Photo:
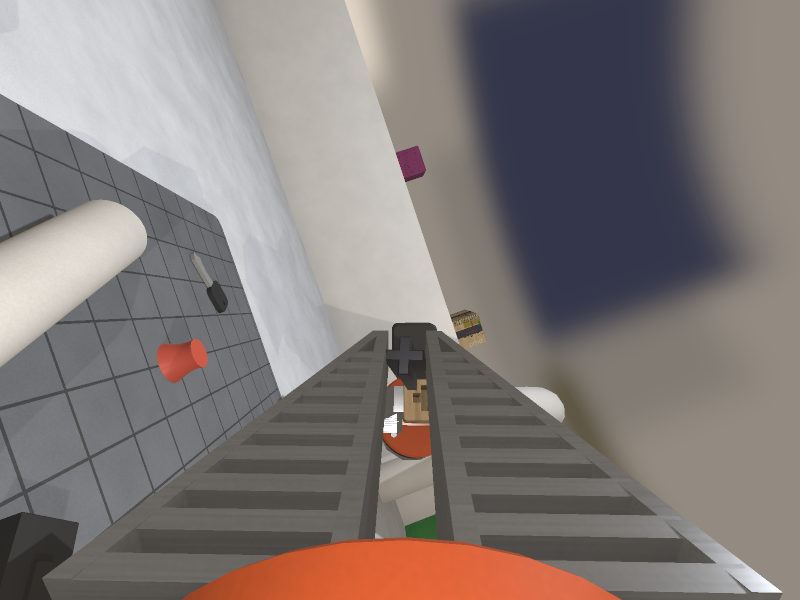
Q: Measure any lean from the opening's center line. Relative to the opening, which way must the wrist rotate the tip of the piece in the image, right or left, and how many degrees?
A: Left, 6 degrees
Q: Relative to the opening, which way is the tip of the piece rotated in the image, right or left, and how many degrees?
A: Right, 6 degrees
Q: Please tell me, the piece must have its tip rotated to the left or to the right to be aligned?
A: To the left.
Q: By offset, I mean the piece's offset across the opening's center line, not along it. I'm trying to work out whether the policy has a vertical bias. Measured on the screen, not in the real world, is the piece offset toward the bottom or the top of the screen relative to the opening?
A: Top
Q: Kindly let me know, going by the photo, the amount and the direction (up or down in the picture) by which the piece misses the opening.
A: Up, 2.2 mm
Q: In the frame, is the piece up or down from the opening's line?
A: It's up from the line in the frame.
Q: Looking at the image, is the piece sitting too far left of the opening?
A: Yes
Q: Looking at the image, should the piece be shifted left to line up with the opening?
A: No
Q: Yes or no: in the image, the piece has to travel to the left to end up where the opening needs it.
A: No
